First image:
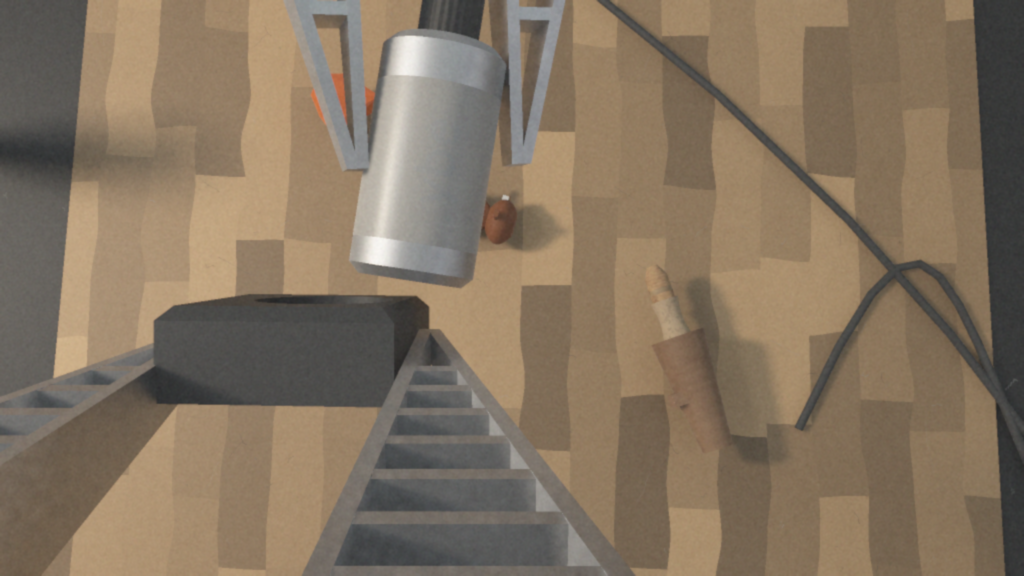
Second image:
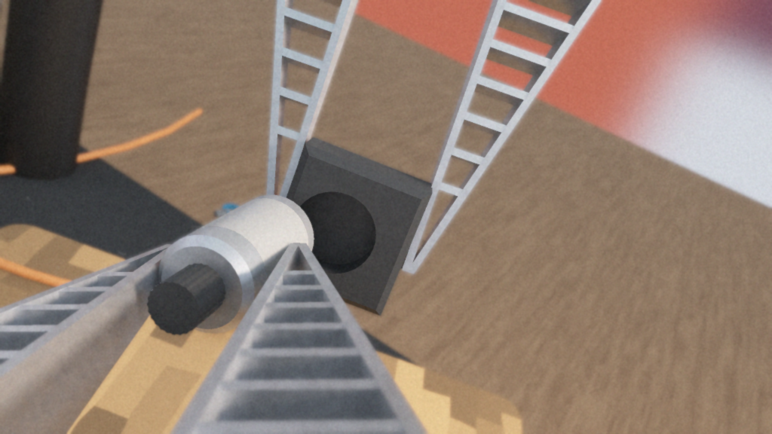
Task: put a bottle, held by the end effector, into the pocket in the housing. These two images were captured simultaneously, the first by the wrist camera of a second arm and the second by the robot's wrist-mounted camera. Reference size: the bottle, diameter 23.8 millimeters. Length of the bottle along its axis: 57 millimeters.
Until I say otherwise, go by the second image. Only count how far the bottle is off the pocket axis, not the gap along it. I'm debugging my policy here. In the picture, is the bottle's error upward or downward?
Upward

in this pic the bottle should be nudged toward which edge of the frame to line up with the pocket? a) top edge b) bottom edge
b

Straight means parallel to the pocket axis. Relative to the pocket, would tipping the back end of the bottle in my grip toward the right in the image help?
Yes

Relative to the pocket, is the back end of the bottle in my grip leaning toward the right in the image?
No

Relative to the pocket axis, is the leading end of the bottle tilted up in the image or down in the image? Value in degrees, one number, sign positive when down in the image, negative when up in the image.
0

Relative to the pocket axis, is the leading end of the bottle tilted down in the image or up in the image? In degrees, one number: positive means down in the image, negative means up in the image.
0
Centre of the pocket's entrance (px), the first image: (324, 299)
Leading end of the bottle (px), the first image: (410, 280)
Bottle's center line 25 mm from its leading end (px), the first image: (430, 151)
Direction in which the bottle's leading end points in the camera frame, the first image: [-0.15, 0.99, 0.00]
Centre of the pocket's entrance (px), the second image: (333, 233)
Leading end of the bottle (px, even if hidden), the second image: (276, 233)
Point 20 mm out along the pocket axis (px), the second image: (322, 254)
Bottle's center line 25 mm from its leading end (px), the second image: (239, 260)
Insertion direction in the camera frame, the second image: [0.06, -0.26, 0.96]
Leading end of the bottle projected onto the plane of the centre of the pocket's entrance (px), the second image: (279, 229)
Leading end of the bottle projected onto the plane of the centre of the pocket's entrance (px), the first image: (410, 299)
